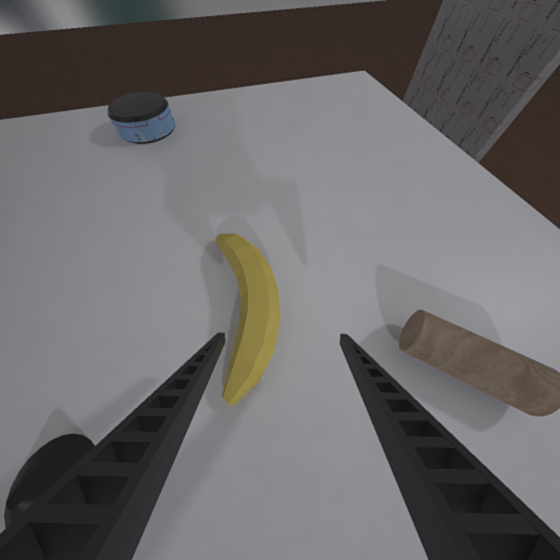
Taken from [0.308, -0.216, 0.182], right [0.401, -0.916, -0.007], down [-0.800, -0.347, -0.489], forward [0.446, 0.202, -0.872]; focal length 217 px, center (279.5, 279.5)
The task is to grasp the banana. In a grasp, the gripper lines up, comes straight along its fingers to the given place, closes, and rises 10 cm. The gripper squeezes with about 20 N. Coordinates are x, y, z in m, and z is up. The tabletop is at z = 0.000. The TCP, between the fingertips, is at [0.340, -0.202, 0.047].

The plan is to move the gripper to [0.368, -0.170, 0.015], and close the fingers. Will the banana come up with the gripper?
Yes.

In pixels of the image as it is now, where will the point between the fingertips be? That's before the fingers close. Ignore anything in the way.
[260, 301]

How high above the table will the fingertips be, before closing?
0.015 m

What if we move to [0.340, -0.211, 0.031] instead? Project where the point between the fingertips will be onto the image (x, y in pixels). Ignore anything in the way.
[293, 349]

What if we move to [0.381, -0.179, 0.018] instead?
[275, 290]

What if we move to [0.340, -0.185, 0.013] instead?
[261, 340]

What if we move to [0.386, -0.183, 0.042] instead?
[282, 272]

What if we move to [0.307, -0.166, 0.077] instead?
[181, 355]

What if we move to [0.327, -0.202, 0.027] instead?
[274, 363]

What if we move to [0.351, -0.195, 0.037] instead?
[278, 322]

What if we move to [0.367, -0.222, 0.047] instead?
[326, 312]
